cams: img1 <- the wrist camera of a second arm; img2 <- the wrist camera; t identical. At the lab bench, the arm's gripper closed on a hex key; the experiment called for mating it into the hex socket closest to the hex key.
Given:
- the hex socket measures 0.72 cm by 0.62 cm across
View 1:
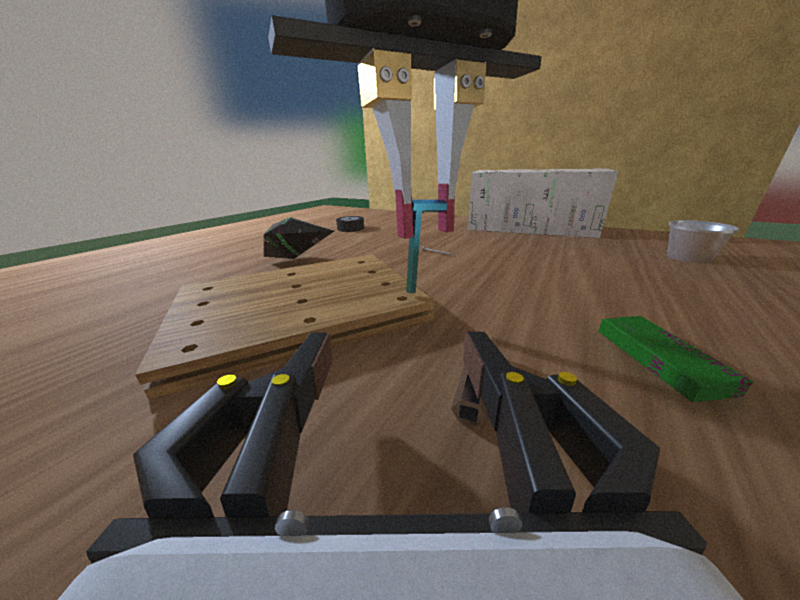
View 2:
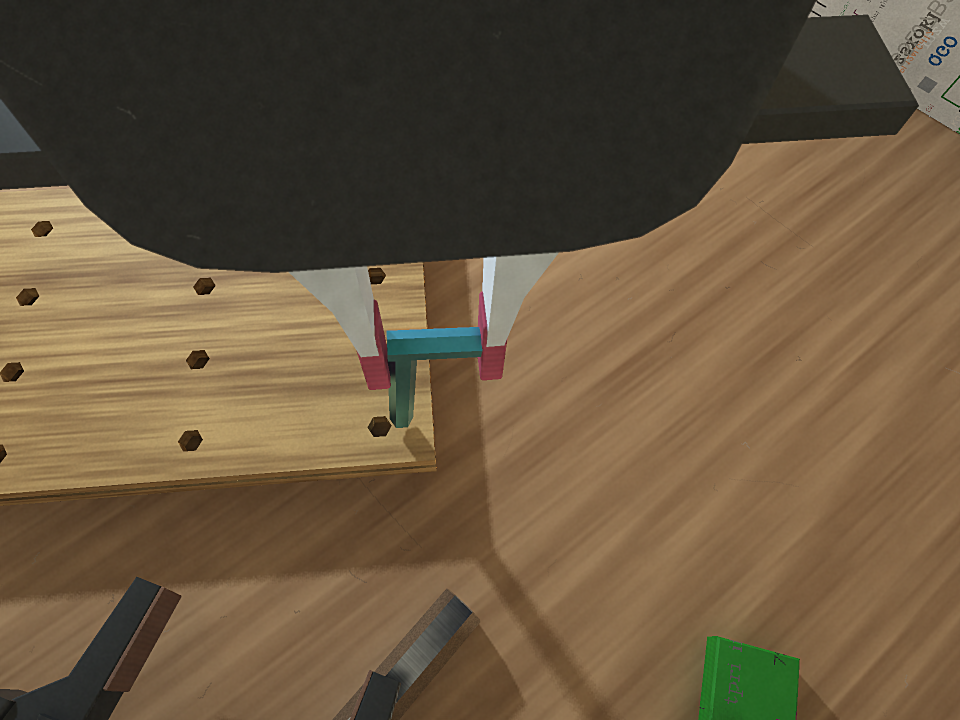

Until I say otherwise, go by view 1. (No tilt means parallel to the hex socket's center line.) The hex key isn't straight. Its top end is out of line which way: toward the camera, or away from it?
away
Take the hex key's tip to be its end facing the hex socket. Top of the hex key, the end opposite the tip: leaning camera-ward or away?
Away
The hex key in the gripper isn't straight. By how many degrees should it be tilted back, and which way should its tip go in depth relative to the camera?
2°, tip away from the camera
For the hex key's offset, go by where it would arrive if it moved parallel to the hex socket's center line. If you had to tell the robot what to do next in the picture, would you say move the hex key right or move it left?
I'd say move it left.
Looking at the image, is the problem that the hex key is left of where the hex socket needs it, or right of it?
It's right of it.
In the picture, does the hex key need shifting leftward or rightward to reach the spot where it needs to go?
It needs shifting leftward.
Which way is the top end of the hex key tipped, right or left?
It's tipped right.
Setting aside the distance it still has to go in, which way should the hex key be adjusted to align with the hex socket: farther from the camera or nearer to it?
Nearer
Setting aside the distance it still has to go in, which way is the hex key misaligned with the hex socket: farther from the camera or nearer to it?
Farther
